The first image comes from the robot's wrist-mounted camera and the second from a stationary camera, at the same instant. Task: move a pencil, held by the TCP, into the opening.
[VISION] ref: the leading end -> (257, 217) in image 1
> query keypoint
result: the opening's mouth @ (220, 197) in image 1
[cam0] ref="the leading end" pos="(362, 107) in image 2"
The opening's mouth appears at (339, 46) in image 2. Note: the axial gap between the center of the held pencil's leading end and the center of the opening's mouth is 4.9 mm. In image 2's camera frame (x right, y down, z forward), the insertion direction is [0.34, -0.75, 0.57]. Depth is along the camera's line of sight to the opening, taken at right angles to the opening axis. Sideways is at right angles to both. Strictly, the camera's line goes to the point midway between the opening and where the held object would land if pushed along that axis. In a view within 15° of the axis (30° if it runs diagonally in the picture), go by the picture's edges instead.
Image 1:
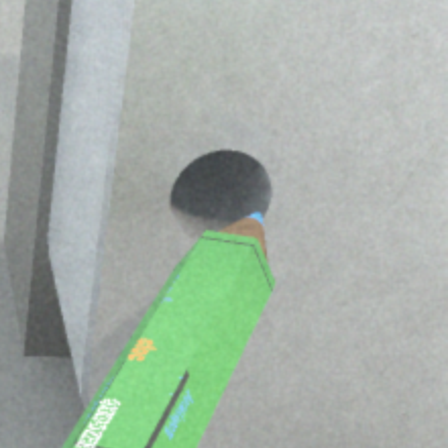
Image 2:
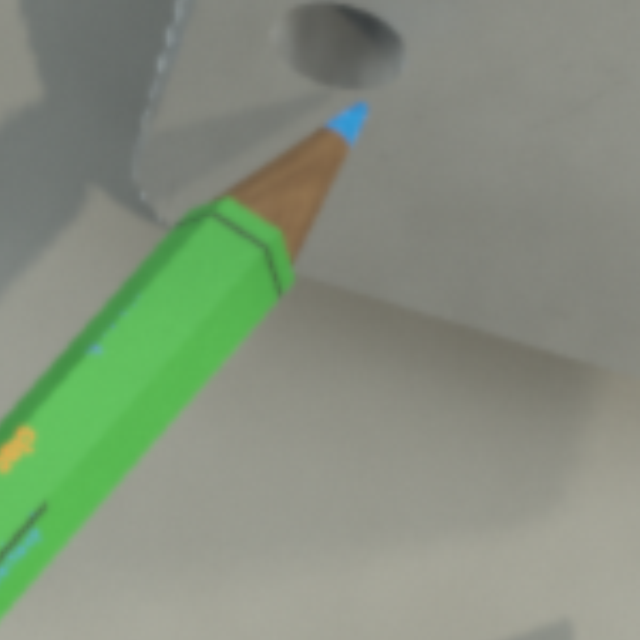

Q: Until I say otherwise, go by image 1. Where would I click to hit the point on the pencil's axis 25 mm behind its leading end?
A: (208, 304)
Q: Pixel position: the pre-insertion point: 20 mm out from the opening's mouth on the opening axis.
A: (256, 273)
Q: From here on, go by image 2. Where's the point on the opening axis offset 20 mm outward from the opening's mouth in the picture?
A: (285, 248)
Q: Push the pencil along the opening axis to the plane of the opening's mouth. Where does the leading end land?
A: (375, 58)
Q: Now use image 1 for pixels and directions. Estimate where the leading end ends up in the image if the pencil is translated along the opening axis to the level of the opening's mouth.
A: (248, 199)
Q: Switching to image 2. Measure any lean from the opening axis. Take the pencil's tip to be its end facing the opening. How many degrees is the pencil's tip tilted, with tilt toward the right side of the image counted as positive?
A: 21°
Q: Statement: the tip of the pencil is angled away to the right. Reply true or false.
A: true
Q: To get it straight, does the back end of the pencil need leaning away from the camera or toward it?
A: Away from the camera
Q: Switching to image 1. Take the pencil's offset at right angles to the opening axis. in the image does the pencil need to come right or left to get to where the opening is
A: left
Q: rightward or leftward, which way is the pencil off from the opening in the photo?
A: rightward
